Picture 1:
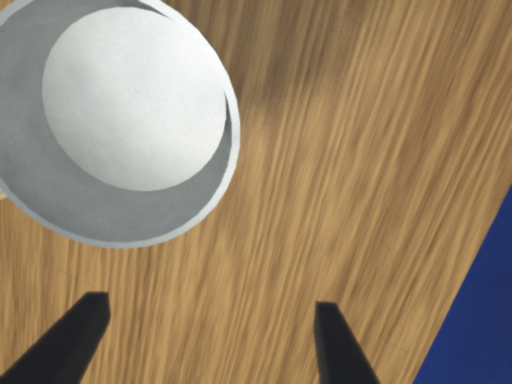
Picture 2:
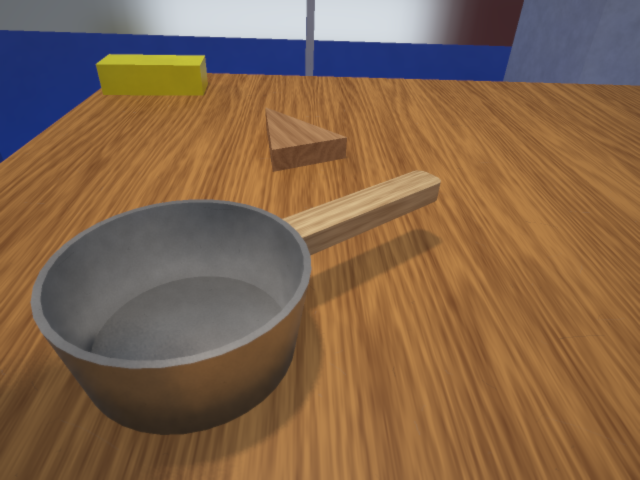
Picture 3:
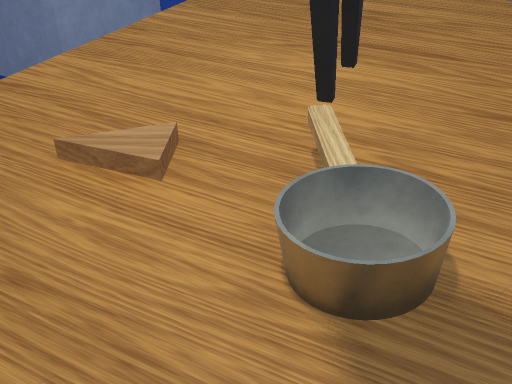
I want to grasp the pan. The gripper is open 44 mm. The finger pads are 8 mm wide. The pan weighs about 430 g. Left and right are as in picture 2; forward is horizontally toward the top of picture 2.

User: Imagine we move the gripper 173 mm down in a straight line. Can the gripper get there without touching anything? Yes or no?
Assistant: No
